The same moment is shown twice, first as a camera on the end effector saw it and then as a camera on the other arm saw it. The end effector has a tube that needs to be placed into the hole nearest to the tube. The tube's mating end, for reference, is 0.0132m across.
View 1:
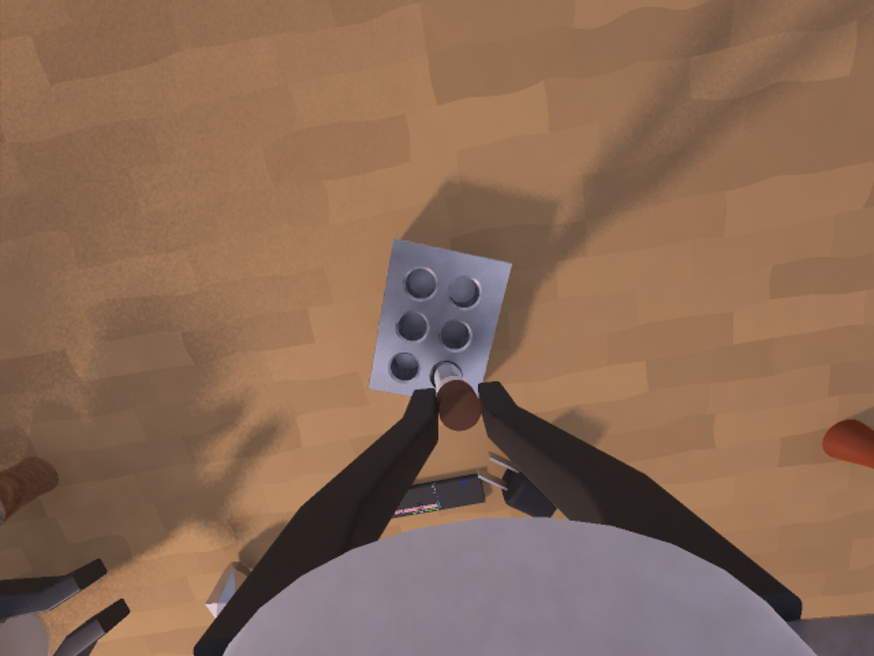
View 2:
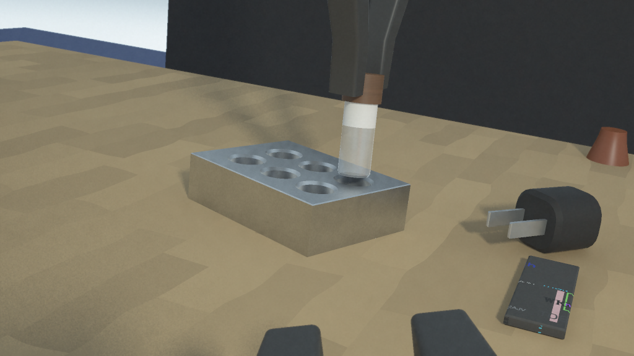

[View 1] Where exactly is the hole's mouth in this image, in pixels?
(446, 376)
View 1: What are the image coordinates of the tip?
(447, 376)
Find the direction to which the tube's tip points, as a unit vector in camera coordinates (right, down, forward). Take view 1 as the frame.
[-0.08, -0.15, 0.99]
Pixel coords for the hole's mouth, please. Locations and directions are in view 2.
(353, 180)
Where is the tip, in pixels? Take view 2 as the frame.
(353, 175)
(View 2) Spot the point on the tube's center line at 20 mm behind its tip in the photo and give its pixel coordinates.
(358, 126)
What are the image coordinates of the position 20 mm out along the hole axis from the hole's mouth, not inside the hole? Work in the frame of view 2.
(359, 132)
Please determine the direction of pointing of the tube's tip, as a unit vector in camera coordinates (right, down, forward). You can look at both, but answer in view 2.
[-0.10, 0.98, 0.18]
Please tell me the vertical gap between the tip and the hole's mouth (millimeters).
2
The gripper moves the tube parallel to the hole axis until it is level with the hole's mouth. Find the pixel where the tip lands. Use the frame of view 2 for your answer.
(353, 179)
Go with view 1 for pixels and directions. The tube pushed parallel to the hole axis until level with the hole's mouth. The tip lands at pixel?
(447, 375)
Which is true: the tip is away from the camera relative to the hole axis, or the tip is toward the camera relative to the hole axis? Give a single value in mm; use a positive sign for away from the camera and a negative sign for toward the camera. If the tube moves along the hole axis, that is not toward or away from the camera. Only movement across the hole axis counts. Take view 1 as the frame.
-1
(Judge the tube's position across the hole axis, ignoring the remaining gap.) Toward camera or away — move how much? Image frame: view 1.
1 mm away from the camera.
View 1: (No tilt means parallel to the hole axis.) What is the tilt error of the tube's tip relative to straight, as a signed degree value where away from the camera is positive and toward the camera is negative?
+3.5°
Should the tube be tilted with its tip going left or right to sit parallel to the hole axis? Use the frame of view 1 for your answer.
Right
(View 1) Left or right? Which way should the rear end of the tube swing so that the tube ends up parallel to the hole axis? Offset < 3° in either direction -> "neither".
Left
